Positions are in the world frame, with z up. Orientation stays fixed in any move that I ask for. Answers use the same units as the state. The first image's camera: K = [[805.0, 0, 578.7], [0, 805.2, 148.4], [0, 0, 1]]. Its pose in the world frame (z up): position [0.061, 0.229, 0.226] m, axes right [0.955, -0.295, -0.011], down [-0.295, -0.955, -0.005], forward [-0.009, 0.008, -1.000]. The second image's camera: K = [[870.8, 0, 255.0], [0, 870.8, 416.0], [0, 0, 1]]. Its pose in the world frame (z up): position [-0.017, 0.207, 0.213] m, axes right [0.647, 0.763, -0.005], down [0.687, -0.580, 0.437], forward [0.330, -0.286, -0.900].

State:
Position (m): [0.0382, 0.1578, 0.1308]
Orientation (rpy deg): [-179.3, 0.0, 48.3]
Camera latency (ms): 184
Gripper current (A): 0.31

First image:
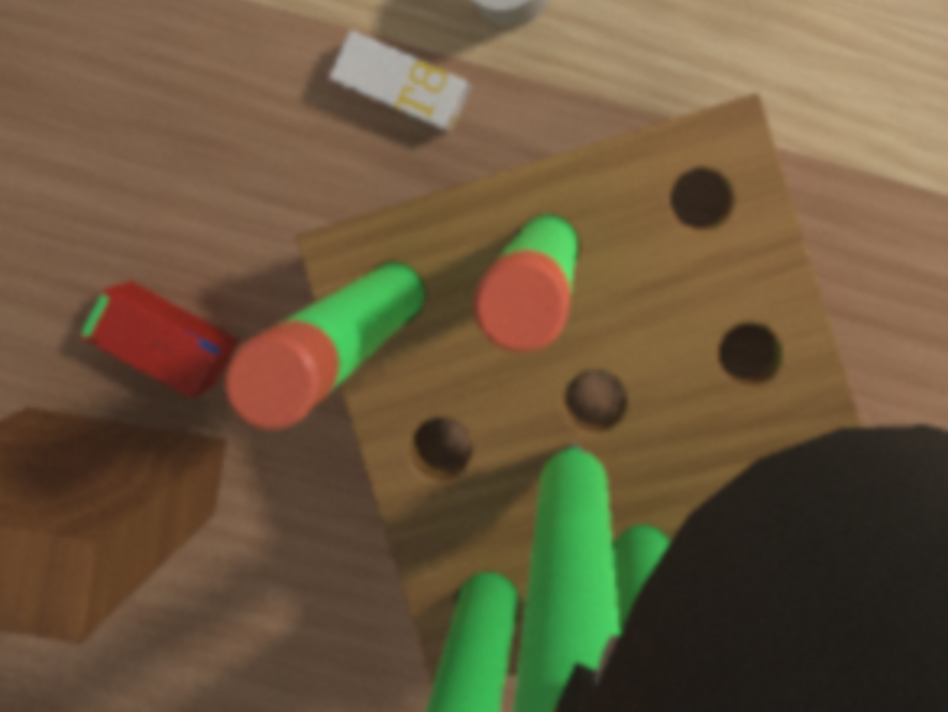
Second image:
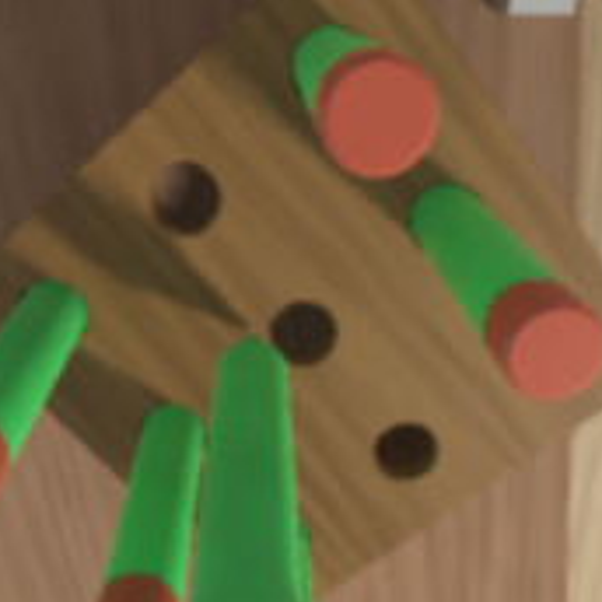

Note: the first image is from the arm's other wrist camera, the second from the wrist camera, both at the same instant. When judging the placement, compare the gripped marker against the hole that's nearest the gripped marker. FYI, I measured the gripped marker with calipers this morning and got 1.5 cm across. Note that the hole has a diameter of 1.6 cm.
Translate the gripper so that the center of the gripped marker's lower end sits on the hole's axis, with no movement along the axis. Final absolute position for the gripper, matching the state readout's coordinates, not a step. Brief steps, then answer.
Now at [0.0382, 0.1578, 0.1308]
Move by [0.0080, 0.0085, 0.0000]
x: 0.0382 + 0.0080 = 0.0462
y: 0.1578 + 0.0085 = 0.1663
z: 0.1308 + 0.0000 = 0.1308
So: [0.0462, 0.1663, 0.1308]

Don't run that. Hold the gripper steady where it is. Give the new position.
[0.0382, 0.1578, 0.1308]
